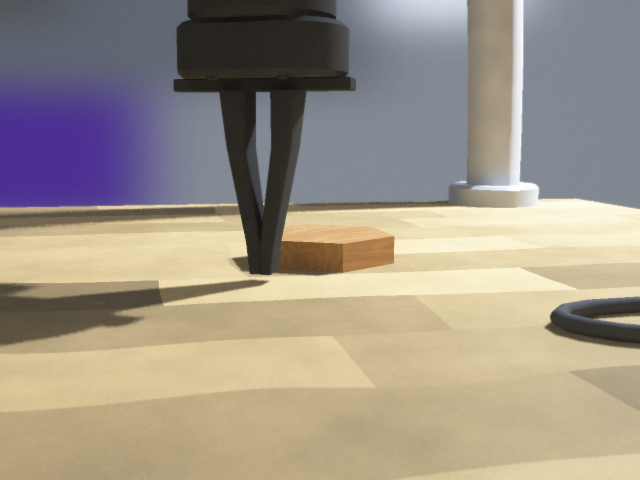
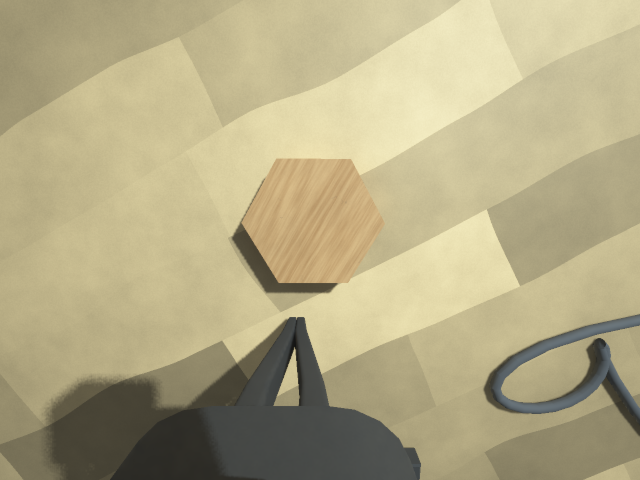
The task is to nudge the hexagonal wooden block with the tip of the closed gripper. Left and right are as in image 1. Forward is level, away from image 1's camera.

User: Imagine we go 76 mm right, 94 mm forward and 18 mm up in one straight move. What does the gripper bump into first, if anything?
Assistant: The hexagonal wooden block
